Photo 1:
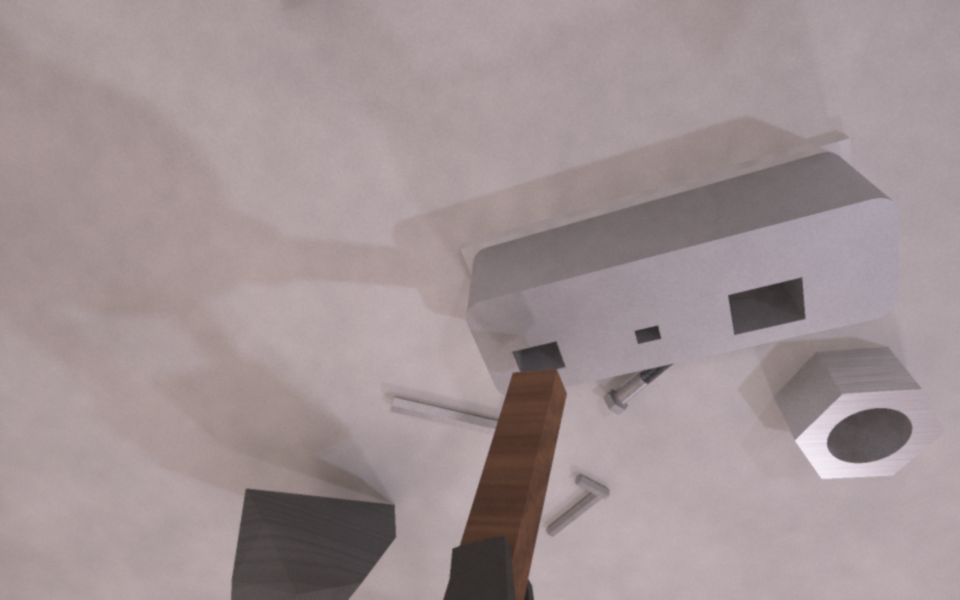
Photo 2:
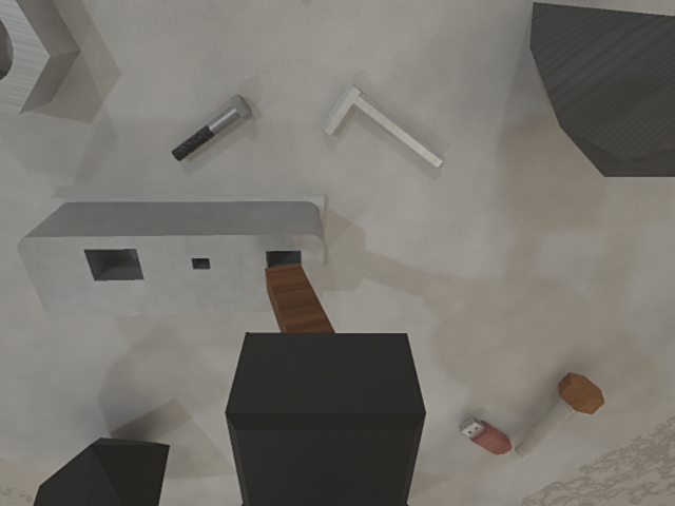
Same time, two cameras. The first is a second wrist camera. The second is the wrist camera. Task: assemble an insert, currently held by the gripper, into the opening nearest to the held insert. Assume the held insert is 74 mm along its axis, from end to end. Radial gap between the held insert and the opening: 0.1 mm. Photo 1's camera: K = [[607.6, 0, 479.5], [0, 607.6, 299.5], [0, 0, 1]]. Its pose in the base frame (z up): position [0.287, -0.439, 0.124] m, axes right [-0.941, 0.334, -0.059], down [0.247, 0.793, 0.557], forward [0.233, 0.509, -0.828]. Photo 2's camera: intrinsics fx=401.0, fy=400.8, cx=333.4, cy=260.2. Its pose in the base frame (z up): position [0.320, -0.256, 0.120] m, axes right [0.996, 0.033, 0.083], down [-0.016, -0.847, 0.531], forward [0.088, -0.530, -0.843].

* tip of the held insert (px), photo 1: [539, 383]
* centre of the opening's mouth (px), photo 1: [538, 360]
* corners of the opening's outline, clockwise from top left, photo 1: [511, 352], [556, 341], [565, 367], [522, 377]
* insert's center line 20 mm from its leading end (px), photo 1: [524, 444]
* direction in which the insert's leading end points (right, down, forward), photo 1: [0.26, -0.64, 0.73]
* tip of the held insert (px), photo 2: [283, 276]
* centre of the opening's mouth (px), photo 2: [284, 262]
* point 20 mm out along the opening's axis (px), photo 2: [282, 295]
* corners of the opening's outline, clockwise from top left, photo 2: [266, 251], [301, 251], [301, 272], [267, 273]
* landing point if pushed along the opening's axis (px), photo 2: [283, 262]
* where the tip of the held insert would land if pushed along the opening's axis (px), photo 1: [539, 360]
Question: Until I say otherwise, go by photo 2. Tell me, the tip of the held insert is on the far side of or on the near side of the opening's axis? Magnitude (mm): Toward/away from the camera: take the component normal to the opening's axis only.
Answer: 0 mm
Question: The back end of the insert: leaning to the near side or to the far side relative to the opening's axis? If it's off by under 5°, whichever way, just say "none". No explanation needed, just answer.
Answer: none
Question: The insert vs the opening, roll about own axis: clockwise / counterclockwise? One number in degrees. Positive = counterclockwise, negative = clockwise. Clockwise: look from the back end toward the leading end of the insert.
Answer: 1
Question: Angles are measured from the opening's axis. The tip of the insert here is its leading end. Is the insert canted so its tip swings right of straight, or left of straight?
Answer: Left
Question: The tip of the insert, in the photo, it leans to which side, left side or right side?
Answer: left
